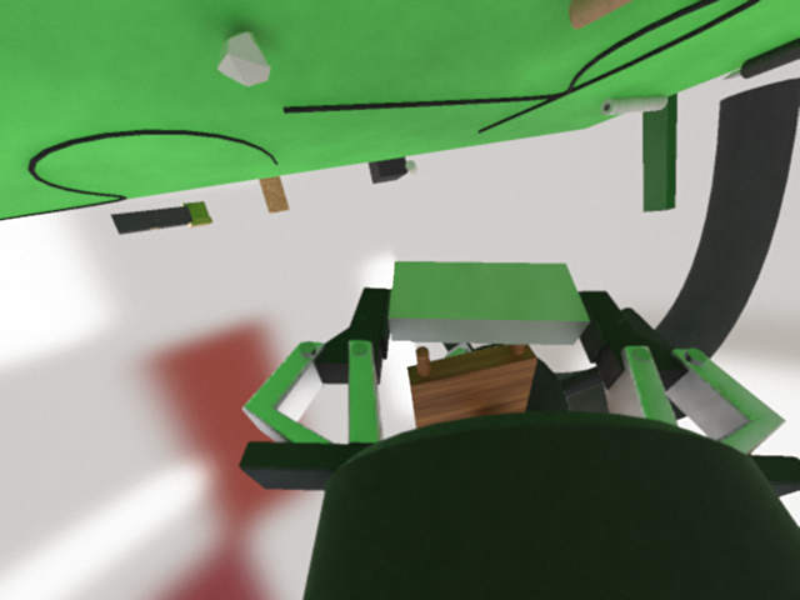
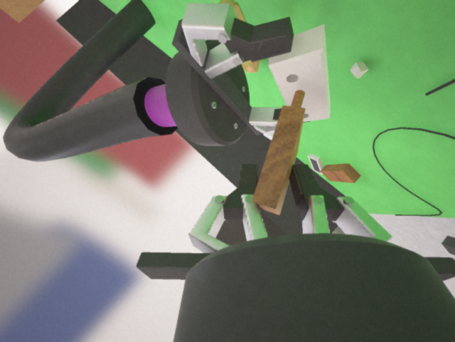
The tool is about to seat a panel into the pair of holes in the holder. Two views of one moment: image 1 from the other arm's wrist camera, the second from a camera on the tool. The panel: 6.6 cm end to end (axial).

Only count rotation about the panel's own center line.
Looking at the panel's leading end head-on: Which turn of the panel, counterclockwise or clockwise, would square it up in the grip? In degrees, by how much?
counterclockwise, 14°

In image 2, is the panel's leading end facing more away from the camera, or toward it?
away
